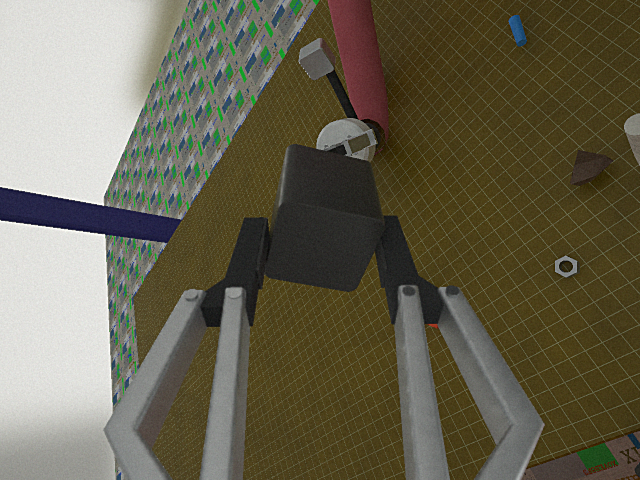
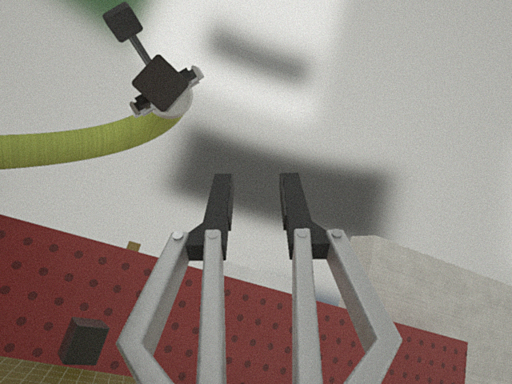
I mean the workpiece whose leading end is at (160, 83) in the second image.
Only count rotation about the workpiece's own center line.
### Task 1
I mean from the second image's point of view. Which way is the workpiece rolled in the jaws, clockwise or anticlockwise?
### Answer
Anticlockwise
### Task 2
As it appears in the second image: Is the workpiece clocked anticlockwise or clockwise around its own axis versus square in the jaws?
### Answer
Anticlockwise
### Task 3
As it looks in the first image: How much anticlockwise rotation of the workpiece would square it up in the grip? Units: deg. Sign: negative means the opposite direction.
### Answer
15.3
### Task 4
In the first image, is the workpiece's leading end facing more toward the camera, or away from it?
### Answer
Away
